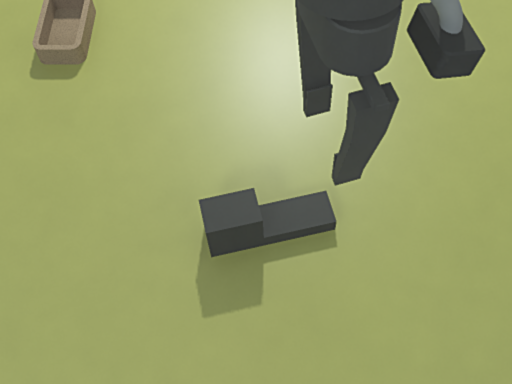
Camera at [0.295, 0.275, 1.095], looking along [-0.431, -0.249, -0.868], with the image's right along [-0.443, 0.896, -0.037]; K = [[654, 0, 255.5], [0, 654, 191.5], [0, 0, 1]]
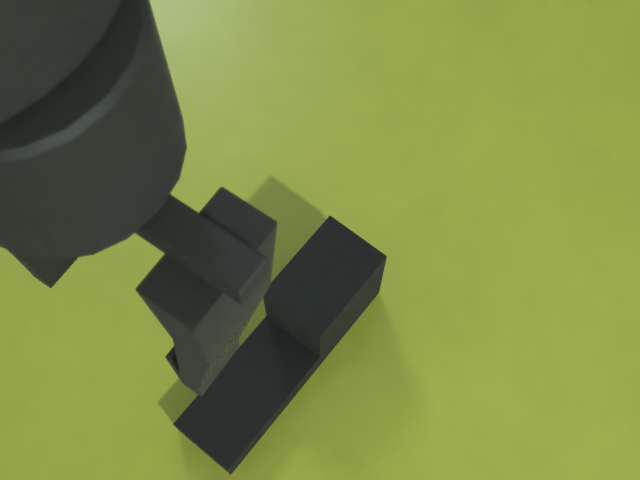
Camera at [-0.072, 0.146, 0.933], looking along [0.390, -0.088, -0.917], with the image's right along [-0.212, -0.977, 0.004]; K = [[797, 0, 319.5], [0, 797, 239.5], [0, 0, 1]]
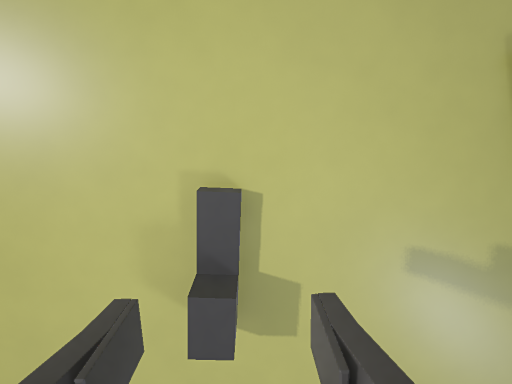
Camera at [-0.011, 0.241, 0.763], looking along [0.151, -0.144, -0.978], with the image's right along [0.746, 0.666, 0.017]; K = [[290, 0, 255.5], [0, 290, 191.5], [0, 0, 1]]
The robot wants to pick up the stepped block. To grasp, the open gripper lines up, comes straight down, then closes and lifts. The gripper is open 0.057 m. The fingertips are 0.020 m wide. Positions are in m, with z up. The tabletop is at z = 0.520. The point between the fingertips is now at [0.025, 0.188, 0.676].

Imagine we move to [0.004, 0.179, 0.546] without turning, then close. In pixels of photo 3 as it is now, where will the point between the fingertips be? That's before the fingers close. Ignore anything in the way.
[213, 205]

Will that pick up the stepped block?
No.

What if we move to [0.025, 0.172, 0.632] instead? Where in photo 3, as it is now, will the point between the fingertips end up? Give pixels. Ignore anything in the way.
[213, 285]

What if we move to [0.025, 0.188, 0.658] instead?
[230, 293]
